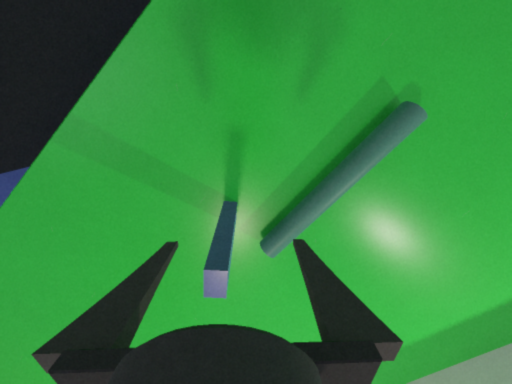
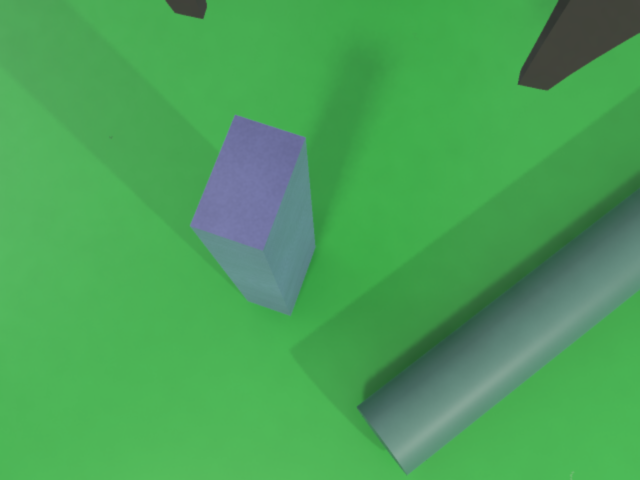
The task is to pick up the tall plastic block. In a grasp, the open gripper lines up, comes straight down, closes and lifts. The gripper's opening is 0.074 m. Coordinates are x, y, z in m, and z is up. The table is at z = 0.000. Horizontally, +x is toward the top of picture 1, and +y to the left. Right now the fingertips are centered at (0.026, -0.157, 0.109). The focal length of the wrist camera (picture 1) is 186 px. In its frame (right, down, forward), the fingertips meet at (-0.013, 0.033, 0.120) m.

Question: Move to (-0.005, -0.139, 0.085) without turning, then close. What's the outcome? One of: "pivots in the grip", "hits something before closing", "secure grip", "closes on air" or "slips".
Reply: secure grip

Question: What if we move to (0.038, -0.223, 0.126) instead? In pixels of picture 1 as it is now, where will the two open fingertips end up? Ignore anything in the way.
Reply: (286, 243) and (419, 241)

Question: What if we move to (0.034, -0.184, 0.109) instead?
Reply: (219, 233) and (335, 231)

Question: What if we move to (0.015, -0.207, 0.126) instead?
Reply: (256, 275) and (380, 272)

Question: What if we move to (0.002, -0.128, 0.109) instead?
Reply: (141, 273) and (249, 270)
